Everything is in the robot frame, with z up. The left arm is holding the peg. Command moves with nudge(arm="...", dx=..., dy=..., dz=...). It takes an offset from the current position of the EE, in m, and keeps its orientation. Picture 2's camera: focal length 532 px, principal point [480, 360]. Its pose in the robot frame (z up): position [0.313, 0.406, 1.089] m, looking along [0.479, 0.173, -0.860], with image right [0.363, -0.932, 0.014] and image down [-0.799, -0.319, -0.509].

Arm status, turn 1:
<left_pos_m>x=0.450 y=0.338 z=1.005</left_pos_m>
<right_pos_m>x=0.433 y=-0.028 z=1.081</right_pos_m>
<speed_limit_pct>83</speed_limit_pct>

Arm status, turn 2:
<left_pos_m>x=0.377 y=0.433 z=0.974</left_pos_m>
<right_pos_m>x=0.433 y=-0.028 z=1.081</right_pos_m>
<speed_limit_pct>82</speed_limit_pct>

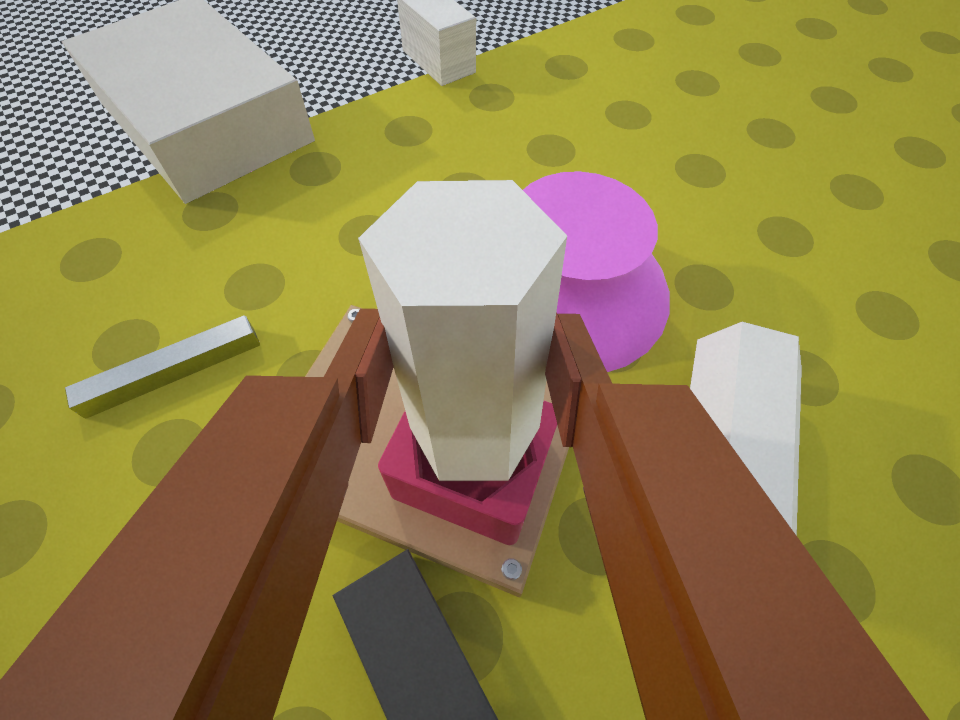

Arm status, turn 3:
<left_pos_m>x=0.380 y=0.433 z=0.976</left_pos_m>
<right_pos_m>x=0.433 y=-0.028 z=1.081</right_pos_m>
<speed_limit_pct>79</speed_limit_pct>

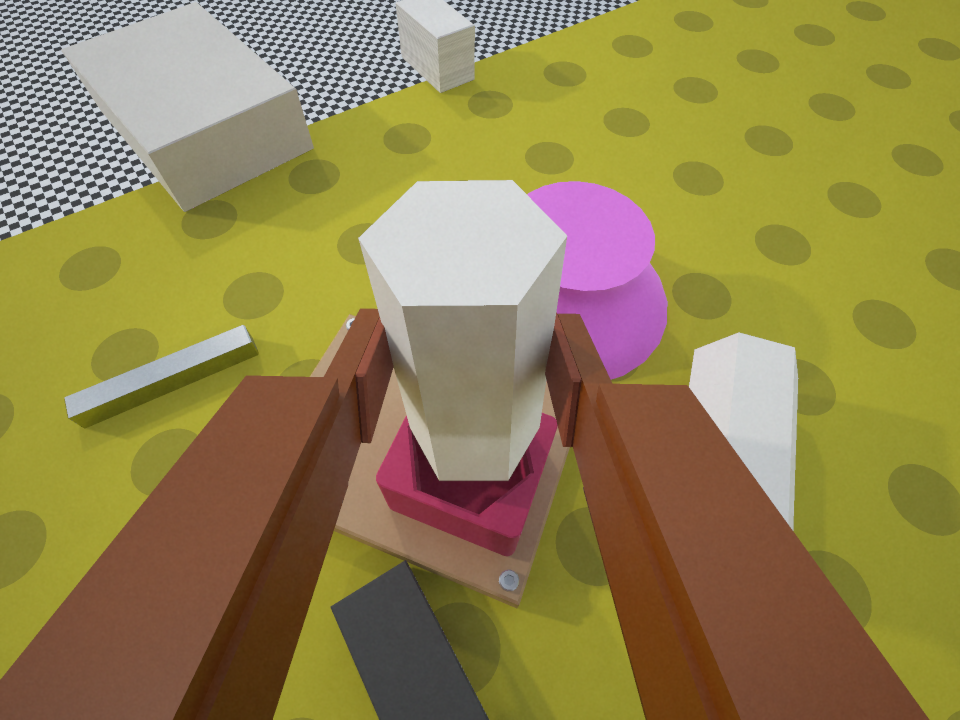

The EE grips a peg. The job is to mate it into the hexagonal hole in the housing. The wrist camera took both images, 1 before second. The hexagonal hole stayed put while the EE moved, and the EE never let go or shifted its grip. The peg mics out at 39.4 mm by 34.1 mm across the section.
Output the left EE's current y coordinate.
0.433
